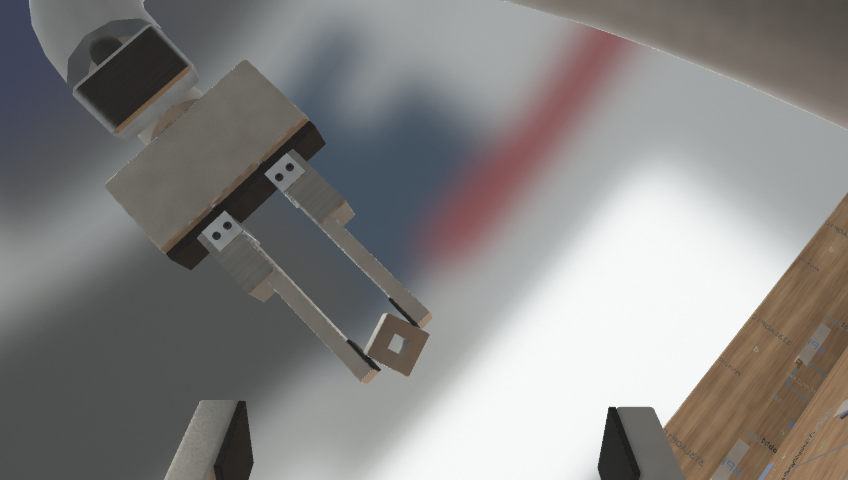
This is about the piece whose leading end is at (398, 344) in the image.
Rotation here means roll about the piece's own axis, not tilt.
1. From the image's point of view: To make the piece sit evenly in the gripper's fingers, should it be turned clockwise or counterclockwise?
clockwise
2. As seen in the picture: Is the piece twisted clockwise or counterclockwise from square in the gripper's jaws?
counterclockwise
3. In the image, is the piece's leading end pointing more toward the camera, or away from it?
toward
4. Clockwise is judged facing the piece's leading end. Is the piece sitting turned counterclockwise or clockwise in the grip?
counterclockwise
